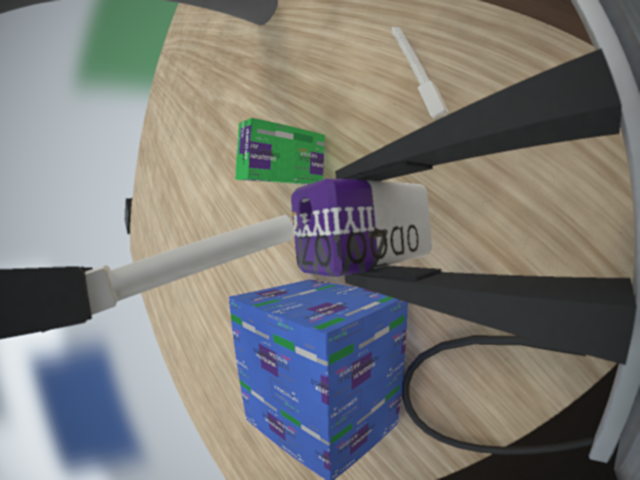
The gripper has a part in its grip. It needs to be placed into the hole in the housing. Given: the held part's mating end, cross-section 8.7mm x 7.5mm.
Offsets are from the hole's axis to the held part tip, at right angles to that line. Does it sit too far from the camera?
Yes.

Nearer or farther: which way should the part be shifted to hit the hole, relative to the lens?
Nearer

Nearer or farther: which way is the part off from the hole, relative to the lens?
Farther

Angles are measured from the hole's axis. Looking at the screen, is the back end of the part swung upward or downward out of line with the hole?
downward

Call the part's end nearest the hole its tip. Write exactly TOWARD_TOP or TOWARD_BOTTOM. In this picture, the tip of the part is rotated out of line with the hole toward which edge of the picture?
TOWARD_TOP

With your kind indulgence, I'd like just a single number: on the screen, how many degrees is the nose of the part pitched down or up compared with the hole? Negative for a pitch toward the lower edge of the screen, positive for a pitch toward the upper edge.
+11°

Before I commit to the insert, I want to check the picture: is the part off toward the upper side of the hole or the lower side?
It's off toward the lower side in the picture.

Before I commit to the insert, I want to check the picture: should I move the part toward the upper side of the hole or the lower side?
Move it toward the upper side in the picture.
